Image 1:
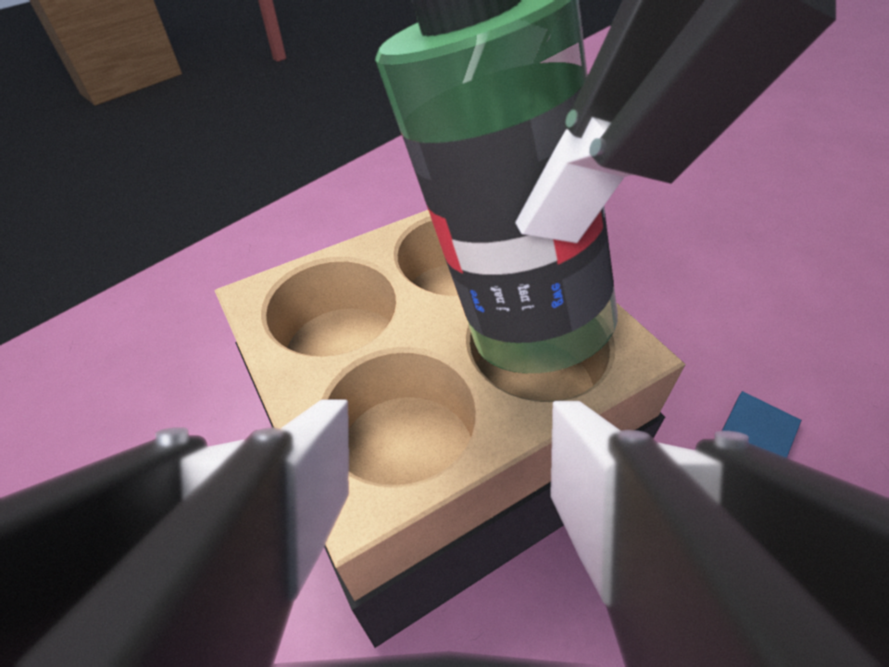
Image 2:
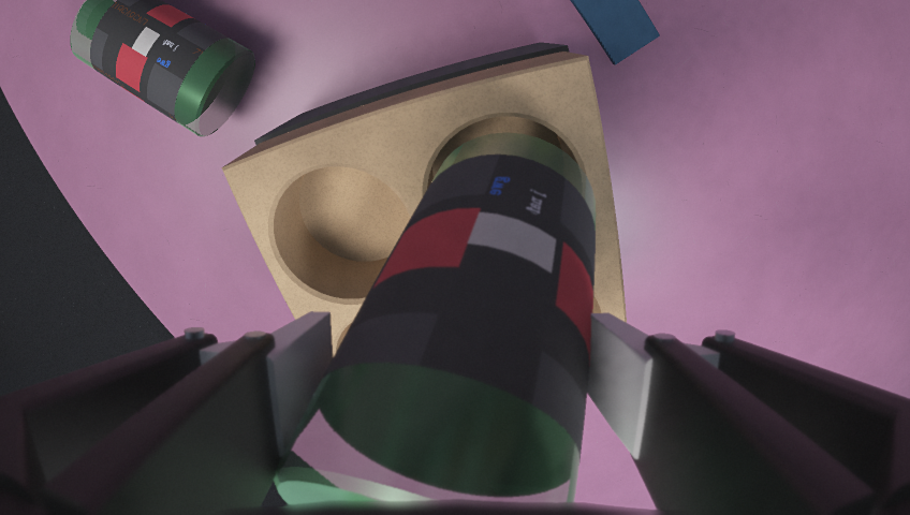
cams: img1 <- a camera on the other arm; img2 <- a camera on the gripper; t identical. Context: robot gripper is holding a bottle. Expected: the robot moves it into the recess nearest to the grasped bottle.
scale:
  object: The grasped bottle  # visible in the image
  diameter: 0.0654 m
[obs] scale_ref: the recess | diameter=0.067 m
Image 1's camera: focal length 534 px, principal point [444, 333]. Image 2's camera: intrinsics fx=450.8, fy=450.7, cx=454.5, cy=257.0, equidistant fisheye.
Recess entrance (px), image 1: [539, 339]
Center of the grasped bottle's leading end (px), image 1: [544, 325]
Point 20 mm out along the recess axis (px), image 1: [544, 311]
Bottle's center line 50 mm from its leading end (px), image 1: [521, 232]
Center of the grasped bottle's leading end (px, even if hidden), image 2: [513, 205]
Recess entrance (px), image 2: [506, 195]
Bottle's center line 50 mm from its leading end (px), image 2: [488, 293]
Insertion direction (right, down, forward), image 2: [0.01, -0.47, 0.88]
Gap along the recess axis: 12.1 mm
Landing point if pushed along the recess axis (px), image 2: [510, 195]
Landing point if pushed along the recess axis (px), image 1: [540, 342]
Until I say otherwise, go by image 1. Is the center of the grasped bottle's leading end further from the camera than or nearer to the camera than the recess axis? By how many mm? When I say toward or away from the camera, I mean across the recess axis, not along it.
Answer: Nearer, 1.5 mm
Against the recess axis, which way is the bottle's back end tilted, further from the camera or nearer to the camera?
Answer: Further
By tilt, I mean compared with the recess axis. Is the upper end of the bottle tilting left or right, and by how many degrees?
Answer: Left, 18 degrees
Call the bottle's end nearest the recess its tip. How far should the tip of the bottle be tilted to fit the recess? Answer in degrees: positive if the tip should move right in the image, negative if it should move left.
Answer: -18°
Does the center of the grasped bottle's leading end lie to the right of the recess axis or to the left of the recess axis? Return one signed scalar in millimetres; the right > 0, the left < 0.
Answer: 0.9
